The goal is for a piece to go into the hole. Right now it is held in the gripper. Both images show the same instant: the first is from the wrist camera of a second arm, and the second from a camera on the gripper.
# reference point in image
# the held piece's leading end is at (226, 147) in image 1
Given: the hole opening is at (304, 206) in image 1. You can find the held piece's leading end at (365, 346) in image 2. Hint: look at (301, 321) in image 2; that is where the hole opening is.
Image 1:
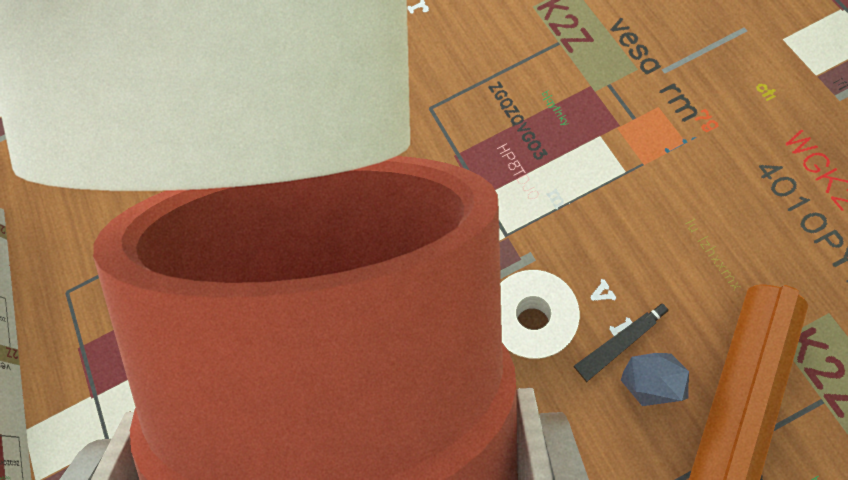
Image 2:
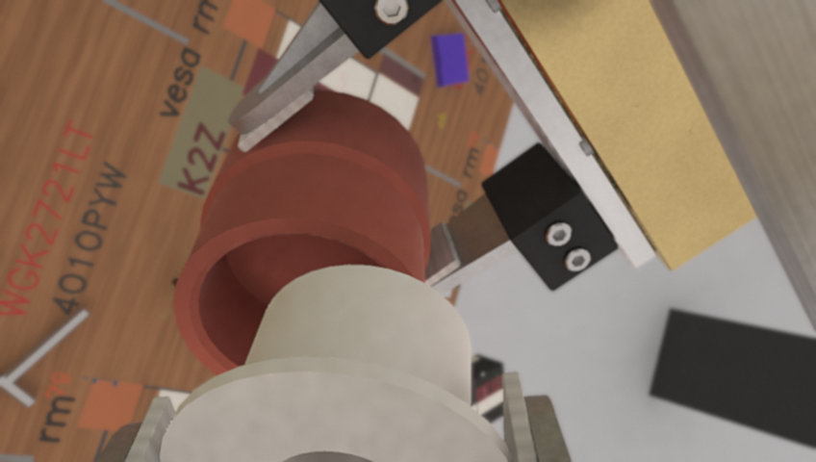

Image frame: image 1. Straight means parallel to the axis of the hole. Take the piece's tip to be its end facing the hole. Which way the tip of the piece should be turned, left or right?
It should be turned to the right.

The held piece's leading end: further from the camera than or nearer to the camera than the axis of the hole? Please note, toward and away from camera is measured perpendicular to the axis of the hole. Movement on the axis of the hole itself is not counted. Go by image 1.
Nearer

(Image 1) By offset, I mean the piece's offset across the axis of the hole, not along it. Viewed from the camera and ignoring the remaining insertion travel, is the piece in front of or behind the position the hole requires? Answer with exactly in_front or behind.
in_front

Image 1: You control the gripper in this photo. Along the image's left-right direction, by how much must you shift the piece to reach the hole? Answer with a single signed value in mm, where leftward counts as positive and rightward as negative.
-6.3 mm

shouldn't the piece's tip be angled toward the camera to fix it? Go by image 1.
no

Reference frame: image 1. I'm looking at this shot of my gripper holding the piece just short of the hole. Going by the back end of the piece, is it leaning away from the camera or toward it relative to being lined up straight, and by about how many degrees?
Away from the camera, 4°
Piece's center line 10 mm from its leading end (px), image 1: (213, 26)
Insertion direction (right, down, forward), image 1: [0.06, 0.93, 0.37]
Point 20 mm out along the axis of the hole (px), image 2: (283, 419)
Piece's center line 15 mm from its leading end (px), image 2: (350, 429)
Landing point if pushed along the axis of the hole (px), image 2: (368, 303)
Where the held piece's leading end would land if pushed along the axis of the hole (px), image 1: (246, 251)
